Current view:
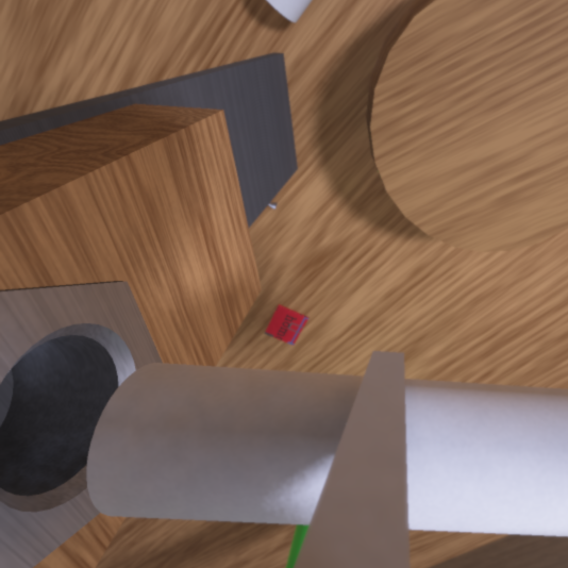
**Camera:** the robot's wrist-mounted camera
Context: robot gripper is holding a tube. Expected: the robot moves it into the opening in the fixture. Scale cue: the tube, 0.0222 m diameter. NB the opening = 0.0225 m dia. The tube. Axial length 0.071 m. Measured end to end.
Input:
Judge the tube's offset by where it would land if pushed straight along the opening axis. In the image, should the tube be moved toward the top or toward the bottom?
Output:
Top

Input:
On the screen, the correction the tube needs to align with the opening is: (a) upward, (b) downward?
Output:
(a) upward

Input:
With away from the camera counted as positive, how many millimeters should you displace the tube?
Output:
-4 mm

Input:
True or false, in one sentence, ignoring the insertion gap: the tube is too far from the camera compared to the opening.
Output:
True, it is too far from the camera.
